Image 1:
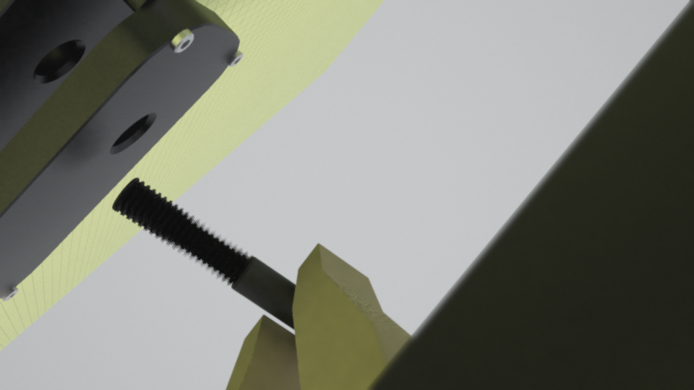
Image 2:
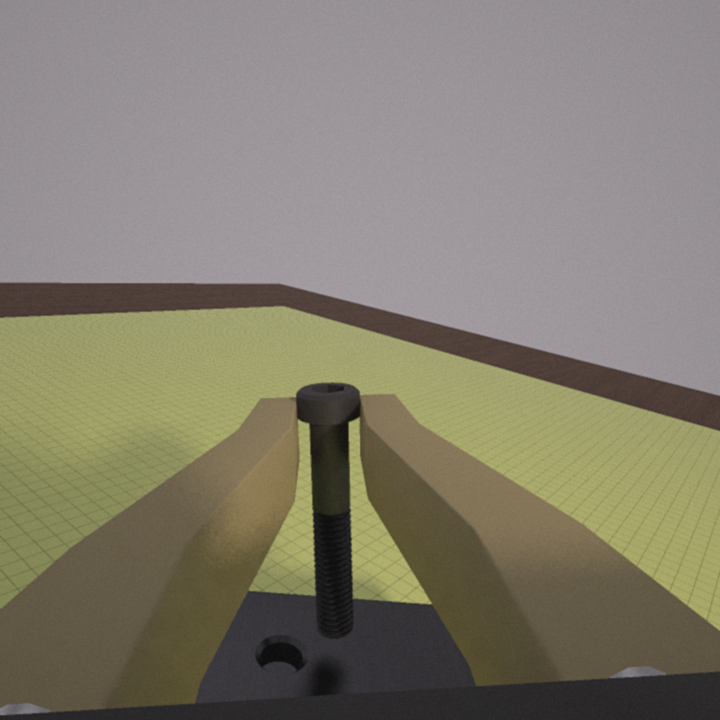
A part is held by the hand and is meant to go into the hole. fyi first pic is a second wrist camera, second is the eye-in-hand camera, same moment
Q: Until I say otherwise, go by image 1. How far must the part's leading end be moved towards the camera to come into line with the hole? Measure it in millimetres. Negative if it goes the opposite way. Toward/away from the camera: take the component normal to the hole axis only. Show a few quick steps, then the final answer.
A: Image 1: tip at [124, 192], hole at [133, 133]
Image 2: tip at [335, 627], hole at [281, 654]
Let g be the gap along the axis, d the offset away from image 1's camera, and s the offset downward in image 1
s ≈ 11.3 mm
In image 1 it looks 8.6 mm out along the axis: 0.97 g + 0.23 d - 0.01 s = 8.6
In image 2 it looks 7.4 mm out along the axis: 0.74 g + 0.63 d - 0.22 s = 7.4
Solving: g = 7.3 mm, d = 7.1 mm
=> 7.1

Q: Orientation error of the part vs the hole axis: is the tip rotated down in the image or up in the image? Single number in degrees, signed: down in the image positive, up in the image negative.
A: 10
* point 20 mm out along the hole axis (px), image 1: [196, 195]
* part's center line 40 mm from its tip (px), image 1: [261, 284]
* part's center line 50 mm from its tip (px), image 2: [329, 446]
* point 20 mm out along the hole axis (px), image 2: [290, 587]
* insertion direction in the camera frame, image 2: [-0.14, 0.96, 0.24]
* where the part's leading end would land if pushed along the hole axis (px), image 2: [331, 650]
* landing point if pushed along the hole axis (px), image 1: [101, 171]

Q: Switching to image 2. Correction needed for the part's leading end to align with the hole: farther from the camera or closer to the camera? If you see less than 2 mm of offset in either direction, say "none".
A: closer

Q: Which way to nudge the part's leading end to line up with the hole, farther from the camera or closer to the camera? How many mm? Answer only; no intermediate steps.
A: closer, 3.6 mm

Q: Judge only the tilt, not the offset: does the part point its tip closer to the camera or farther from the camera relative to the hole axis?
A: closer

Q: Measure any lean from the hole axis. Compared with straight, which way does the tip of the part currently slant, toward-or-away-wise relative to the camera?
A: Toward the camera
